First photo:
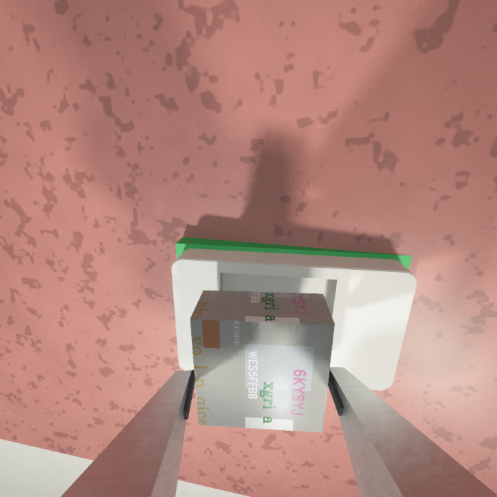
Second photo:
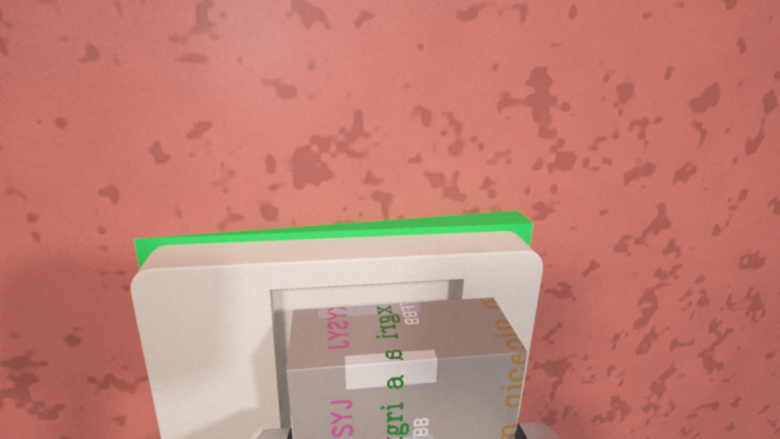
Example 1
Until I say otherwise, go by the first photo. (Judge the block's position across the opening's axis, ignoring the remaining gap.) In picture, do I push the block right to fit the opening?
Yes
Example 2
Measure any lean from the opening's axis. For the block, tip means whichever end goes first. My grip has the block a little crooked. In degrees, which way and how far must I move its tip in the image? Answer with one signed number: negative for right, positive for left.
-2°
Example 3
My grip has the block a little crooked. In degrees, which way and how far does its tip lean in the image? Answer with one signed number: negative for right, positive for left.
2°
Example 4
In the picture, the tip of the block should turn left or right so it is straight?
right
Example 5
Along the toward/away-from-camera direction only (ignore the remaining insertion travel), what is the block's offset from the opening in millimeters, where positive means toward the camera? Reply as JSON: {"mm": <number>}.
{"mm": -2}
